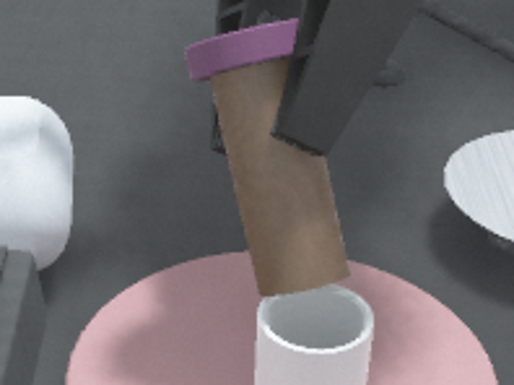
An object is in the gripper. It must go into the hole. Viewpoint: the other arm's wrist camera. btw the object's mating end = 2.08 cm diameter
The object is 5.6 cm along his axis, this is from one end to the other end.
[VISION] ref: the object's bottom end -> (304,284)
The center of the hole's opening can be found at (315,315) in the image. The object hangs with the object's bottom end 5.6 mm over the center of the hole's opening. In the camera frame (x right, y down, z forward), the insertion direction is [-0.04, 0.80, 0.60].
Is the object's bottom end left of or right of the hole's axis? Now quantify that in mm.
Left, 3.1 mm
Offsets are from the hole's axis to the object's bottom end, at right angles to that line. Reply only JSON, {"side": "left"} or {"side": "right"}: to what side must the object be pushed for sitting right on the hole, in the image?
{"side": "right"}
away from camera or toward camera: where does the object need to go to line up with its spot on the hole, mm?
toward camera, 3.9 mm
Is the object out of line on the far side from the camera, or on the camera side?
On the far side from the camera, 3.9 mm.
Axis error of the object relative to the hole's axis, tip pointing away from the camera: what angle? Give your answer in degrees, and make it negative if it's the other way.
-27
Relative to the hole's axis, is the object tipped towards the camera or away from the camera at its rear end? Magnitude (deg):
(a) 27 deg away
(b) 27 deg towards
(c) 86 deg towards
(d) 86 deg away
a
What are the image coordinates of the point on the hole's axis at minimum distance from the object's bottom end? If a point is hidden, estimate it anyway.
(317,295)
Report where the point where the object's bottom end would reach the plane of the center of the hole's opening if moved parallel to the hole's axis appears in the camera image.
(303,304)
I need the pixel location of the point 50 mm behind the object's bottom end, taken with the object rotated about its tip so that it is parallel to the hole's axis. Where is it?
(320,76)
